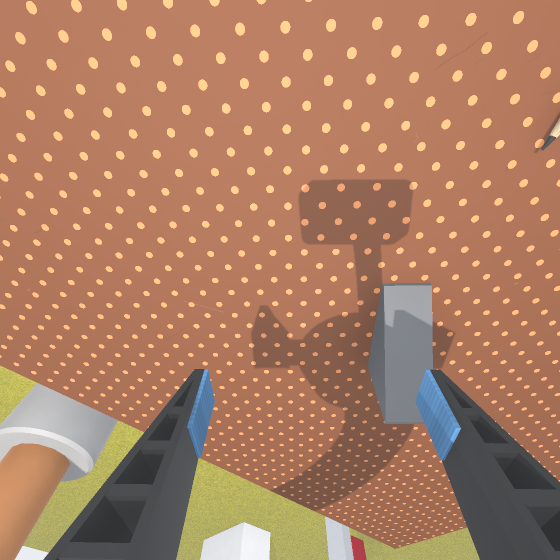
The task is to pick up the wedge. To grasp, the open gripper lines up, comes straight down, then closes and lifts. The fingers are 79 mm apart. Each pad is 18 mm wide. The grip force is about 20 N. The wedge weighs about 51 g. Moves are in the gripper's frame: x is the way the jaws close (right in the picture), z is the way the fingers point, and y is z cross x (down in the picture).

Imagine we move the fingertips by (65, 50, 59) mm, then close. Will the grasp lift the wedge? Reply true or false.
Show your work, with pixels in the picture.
Open fingertips: (344, 360) and (469, 360)
Their height above the table: 25 mm
Way in: clear.
The fingers overlap it by 10 mm from their tips.
Width at the pads: 29 mm
Once gripped, the pads press on it head-on.
Weight: about 51 g
Center of mass: (400, 356), 4 mm horizontally from the middle of where it's gripped
The pads can hold that.
Answer: true

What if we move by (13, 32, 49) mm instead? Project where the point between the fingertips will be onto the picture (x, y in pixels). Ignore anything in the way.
(327, 352)

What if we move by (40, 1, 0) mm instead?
(420, 387)

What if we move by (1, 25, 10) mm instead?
(313, 403)

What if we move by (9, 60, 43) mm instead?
(319, 391)

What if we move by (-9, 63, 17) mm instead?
(291, 436)

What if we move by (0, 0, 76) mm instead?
(304, 280)

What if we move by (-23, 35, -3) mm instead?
(259, 444)
